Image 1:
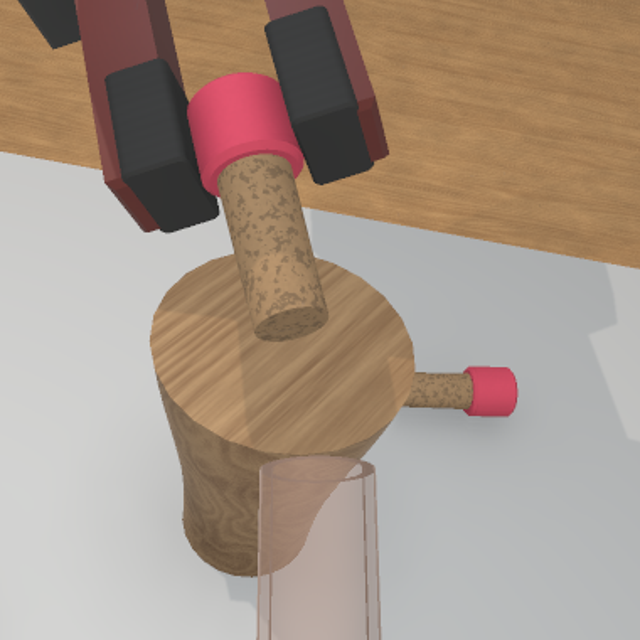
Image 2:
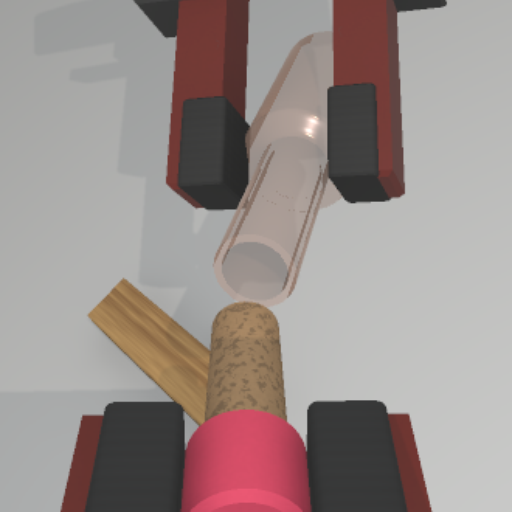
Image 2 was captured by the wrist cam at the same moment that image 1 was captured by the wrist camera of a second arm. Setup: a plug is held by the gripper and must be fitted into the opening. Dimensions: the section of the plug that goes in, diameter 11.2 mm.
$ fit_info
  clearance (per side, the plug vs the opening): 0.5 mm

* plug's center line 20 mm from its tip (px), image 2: [245, 425]
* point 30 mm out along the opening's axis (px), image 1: [316, 261]
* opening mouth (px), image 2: [254, 271]
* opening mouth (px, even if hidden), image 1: [317, 470]
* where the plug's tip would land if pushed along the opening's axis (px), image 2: [271, 259]
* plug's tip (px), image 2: [245, 329]
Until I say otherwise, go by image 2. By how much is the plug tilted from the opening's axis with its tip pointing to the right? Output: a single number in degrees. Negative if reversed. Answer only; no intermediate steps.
-12.8
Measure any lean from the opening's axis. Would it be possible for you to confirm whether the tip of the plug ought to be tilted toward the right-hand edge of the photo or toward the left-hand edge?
It ought to be tilted toward the right-hand edge.
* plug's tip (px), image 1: [291, 324]
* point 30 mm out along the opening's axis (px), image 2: [209, 388]
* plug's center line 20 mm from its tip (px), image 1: [261, 202]
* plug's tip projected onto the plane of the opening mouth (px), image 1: [291, 466]
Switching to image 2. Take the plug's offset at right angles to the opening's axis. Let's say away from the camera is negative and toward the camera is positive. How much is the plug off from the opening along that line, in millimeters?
+3.6 mm
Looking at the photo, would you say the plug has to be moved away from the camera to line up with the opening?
Yes
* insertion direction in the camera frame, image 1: [0.01, 0.89, -0.45]
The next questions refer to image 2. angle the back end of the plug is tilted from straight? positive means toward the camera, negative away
+4.3°
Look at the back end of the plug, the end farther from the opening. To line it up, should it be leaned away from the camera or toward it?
Away
